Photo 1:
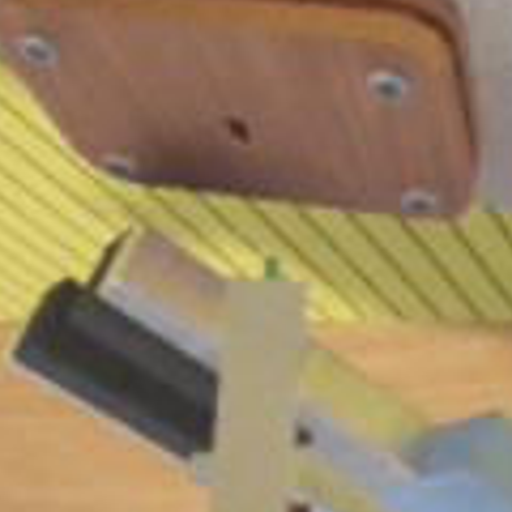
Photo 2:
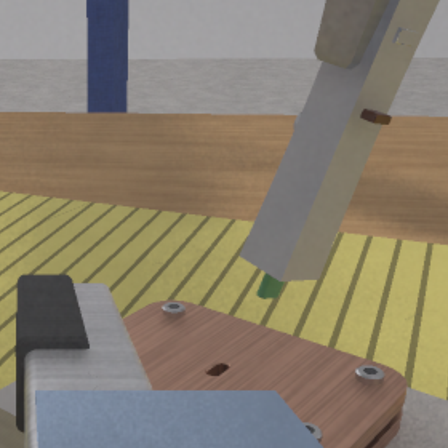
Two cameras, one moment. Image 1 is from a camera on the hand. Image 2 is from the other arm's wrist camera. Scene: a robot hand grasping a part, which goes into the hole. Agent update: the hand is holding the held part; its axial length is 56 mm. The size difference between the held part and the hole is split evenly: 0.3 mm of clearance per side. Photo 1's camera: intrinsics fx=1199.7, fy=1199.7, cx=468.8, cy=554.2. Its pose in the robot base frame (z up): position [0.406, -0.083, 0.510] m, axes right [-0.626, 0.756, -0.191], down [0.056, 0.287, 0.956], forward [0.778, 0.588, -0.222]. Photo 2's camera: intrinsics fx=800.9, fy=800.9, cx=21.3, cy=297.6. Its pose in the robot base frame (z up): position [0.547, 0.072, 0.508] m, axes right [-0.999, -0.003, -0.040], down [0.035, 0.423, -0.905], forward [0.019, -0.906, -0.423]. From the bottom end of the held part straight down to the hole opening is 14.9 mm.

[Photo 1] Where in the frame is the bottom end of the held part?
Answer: (271, 268)

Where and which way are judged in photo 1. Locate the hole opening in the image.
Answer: (239, 133)

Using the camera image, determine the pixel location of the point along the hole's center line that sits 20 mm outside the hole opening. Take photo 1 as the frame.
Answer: (193, 303)

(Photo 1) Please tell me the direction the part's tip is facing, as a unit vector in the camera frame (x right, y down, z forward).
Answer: [0.00, -0.91, 0.42]

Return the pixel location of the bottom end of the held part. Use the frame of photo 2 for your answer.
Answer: (267, 296)

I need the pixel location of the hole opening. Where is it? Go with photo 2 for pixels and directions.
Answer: (218, 368)

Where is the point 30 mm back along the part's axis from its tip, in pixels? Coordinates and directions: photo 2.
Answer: (352, 93)

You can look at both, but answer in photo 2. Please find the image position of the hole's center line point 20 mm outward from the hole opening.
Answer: (226, 251)

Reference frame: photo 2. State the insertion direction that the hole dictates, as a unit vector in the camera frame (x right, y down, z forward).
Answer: [0.04, 0.91, 0.42]

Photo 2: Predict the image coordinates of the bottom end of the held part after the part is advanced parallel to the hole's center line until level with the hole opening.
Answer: (258, 384)

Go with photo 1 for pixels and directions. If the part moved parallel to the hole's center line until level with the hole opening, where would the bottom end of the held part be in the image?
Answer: (303, 141)

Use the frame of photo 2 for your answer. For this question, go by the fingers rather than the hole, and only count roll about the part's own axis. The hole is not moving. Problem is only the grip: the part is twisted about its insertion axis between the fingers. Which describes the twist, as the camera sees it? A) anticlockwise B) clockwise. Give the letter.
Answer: B

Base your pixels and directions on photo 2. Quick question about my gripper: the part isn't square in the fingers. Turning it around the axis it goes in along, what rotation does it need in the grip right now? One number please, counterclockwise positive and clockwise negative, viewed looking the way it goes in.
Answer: 13°

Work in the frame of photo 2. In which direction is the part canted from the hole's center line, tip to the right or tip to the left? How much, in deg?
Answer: left, 16°

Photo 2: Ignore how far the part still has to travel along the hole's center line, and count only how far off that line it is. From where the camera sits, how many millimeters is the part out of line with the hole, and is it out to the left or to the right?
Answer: 6.2 mm, to the right

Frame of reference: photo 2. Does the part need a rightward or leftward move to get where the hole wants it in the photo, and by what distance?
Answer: Leftward, 6.2 mm

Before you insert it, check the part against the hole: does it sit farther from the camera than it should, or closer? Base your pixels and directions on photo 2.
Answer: Closer

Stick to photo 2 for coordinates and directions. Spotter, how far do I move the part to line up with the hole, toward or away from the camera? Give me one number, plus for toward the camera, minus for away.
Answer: -3.5 mm

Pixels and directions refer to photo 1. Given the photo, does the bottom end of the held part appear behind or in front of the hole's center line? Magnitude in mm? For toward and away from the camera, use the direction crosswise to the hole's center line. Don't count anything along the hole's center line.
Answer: in front, 2.7 mm

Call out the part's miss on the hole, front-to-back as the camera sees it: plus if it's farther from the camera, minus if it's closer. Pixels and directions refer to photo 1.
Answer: -2.7 mm

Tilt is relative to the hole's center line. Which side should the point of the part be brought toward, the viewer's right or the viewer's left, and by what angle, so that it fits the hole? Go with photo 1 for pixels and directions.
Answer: The viewer's right, 7°

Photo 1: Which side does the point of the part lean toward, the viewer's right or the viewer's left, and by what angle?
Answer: The viewer's left, 7°
